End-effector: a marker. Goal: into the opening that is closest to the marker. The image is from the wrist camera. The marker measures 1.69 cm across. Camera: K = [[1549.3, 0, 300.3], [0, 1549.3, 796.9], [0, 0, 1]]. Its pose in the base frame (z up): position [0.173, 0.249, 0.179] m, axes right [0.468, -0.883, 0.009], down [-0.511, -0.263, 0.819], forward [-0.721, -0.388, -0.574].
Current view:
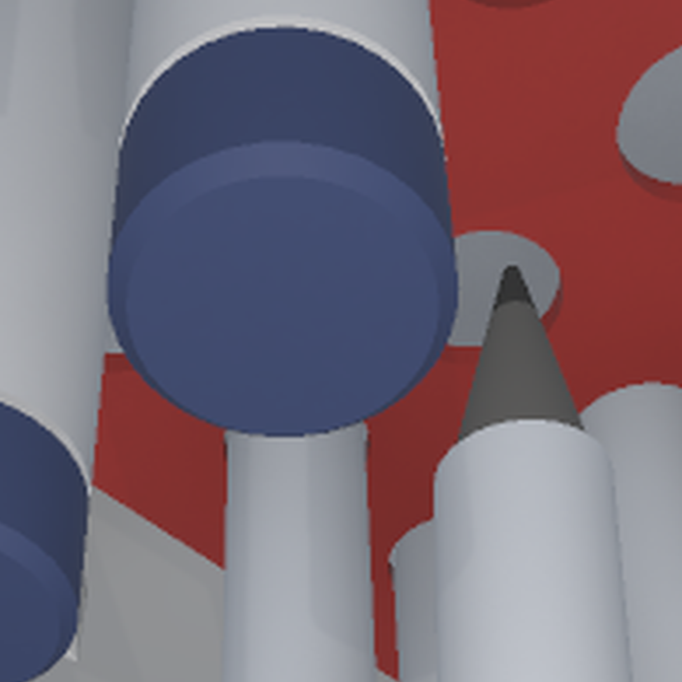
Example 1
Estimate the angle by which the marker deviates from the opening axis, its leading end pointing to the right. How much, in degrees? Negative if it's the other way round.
3
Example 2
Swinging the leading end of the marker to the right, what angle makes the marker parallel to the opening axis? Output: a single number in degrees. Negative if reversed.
-3
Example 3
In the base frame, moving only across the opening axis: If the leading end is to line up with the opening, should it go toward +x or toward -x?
-x
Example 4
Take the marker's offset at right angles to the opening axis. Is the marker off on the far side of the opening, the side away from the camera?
No
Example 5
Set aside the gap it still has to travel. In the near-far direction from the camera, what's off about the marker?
It's too near the camera.
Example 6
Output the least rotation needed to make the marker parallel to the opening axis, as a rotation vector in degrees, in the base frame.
[0, 5, 0]
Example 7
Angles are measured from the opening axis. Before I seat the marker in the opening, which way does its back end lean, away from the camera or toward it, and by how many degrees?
Away from the camera, by 4 degrees.
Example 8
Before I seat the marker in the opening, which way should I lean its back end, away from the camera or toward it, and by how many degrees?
Toward the camera, by 4 degrees.
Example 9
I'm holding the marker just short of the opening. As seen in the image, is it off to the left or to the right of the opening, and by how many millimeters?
To the right, 3.6 mm
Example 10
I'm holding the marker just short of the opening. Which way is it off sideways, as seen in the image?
Right.
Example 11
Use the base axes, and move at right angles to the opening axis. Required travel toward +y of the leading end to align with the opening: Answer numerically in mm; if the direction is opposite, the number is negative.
-2.9
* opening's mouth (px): (481, 301)
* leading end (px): (511, 271)
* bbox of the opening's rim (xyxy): [401, 231, 563, 365]
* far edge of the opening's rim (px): (490, 364)
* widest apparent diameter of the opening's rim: 164 px
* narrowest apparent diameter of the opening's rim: 132 px
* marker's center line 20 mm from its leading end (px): (519, 412)
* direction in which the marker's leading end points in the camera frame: [0.03, -0.86, 0.50]
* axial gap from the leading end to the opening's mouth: 7.4 mm
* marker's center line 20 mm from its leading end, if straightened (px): (529, 399)
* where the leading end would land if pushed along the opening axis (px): (505, 228)
